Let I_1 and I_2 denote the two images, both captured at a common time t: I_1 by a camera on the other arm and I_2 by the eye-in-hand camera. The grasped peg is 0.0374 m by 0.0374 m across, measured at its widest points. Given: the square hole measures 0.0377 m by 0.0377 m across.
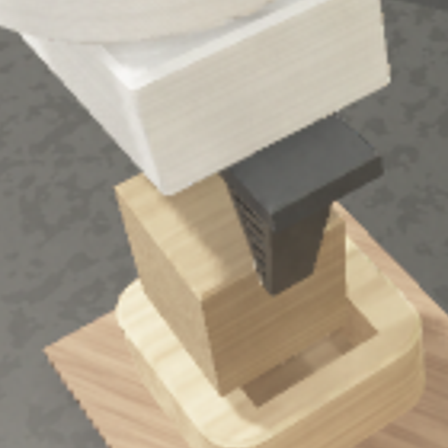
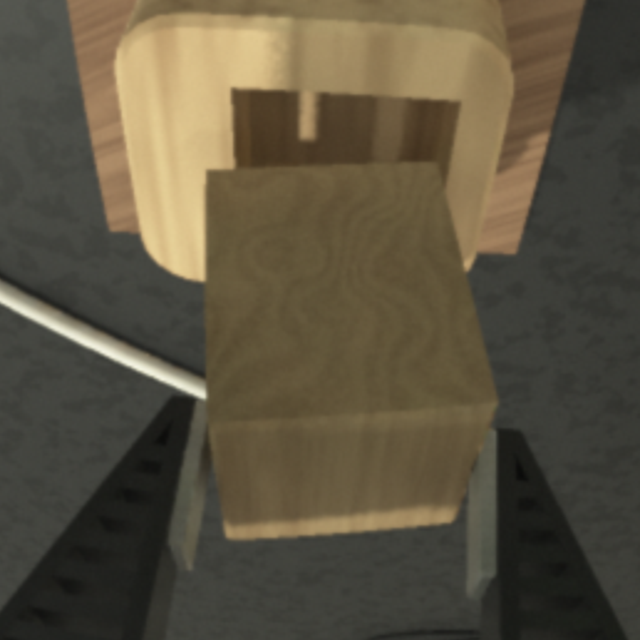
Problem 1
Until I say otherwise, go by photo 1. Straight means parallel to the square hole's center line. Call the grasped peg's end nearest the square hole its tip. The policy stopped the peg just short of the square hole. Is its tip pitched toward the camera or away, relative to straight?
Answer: Its tip is pitched away from the camera.
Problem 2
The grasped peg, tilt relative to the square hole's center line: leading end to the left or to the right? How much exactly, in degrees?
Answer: 3° left
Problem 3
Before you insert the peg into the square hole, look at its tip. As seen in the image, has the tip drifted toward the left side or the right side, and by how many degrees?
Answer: The left side, 3 degrees
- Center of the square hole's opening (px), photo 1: (280, 323)
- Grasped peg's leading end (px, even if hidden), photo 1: (246, 309)
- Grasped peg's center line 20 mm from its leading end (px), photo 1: (239, 267)
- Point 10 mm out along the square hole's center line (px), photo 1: (275, 300)
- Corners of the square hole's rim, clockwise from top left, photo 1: (182, 314), (302, 247), (380, 333), (256, 408)
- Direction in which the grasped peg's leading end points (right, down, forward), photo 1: [-0.10, 0.56, 0.82]
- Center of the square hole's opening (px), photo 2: (340, 177)
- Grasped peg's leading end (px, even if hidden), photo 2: (318, 239)
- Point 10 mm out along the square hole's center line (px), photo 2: (338, 218)
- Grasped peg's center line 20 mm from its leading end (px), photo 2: (329, 332)
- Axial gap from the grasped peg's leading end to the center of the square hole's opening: 8.6 mm
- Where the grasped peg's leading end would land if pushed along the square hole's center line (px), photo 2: (321, 204)
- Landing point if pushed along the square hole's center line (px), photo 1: (251, 329)
